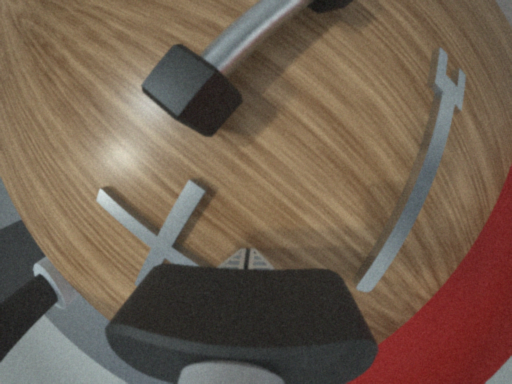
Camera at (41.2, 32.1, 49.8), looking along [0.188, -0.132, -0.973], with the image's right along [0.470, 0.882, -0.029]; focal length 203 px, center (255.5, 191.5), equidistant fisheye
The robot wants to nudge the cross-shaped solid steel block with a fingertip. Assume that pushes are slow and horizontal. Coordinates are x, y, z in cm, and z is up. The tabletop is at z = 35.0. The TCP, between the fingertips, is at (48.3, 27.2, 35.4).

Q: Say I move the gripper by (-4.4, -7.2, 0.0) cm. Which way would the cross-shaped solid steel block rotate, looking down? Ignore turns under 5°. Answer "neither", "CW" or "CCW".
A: neither
